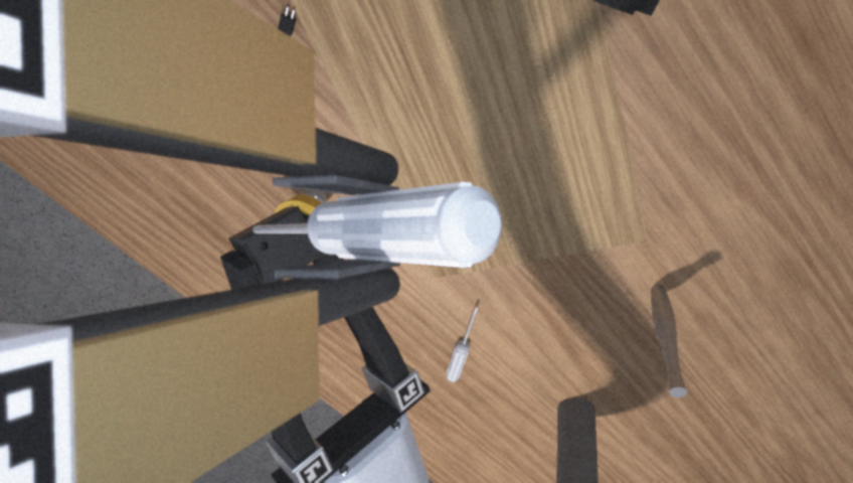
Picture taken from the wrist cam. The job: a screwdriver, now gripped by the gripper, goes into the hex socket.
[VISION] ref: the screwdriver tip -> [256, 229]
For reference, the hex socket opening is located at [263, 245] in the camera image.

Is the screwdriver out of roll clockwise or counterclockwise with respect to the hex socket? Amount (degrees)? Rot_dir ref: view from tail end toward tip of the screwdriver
Can't tell exactly from this view: somewhere between 15 degrees clockwise and 15 degrees counterclockwise. I'd look again from closer, or from another side.

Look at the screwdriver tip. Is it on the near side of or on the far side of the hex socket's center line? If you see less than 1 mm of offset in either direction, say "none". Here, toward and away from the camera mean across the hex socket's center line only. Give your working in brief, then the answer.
Tip at [256, 229], hex socket at [263, 245]
Gap along the axis ≈ 3.7 mm
Pushed straight in, it lands at [253, 229]
Its miss has a component of 10.7 px to the near side
Scale that way ≈ 2.51 px/mm
Offset = 10.7 / 2.51 = 4.3 mm
=> Near side

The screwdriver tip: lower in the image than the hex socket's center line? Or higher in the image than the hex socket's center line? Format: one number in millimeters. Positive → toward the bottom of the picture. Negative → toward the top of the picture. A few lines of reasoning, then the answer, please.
Tip at [256, 229], hex socket at [263, 245]
Gap along the axis ≈ 3.7 mm
Pushed straight in, it lands at [253, 229]
Its miss has a component of 16.1 px toward the top of the picture
Scale that way ≈ 2.53 px/mm
Offset = 16.1 / 2.53 = 6.4 mm
=> -6.4
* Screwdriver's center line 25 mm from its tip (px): [278, 229]
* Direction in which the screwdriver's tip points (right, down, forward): [-0.56, -0.01, 0.83]
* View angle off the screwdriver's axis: 18 degrees
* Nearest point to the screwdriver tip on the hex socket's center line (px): [267, 246]
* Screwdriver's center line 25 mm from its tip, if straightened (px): [278, 229]
